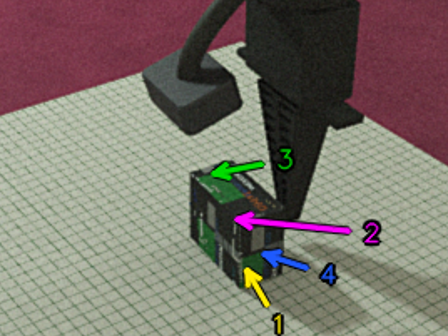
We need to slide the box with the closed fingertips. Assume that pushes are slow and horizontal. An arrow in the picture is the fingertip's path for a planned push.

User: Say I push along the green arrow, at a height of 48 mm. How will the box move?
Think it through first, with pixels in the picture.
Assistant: The push goes from (261, 164) to (214, 173).
In the picture, it goes mostly left.
The center of mass is at (235, 223). Projected to the push's height, it's at (236, 197).
The push's line passes above the center of mass.
Pushing left, above the center of mass, turns it counterclockwise.
Answer: It slides, and turns counterclockwise by about 25° (seen from above).
